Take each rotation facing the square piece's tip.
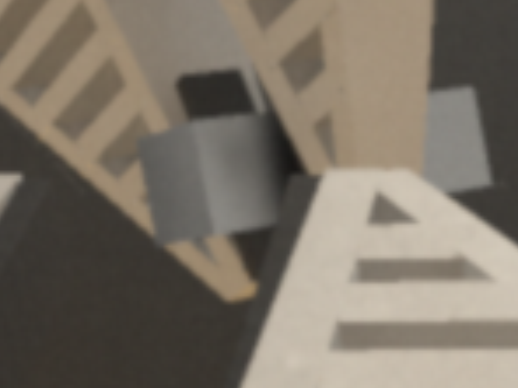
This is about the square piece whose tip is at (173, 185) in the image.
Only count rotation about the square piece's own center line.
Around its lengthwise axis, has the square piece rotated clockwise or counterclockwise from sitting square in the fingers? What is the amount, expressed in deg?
17° clockwise
